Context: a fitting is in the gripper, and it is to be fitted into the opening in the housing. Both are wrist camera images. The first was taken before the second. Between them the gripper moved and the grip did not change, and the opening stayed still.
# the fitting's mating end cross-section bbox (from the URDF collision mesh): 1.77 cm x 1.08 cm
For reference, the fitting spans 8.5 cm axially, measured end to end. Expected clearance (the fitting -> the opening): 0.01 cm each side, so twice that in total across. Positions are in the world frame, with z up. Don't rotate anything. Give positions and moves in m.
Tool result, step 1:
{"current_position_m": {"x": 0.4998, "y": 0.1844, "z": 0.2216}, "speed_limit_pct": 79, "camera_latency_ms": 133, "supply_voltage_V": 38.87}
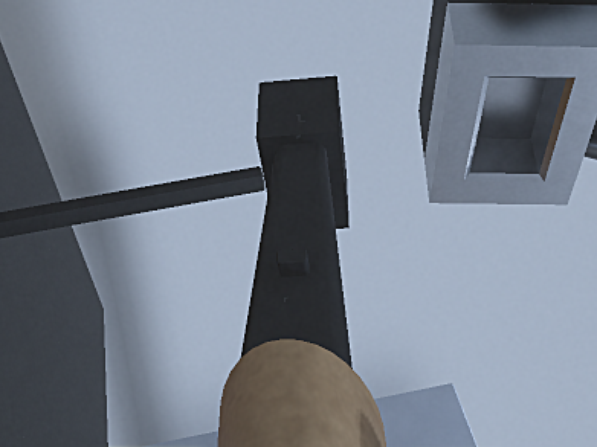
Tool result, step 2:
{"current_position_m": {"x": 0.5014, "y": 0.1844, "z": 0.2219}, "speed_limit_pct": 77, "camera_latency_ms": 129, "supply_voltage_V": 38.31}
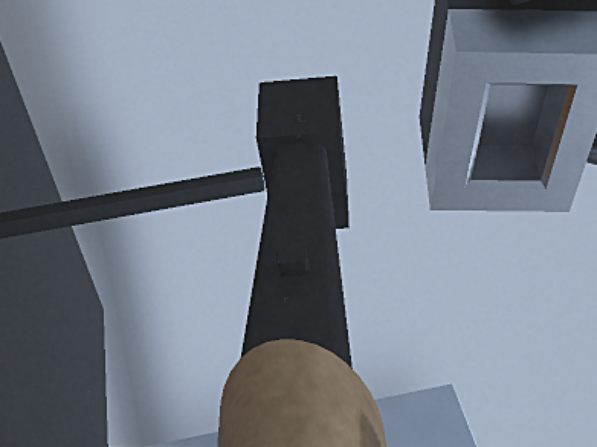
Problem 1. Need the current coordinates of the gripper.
{"x": 0.5014, "y": 0.1844, "z": 0.2219}
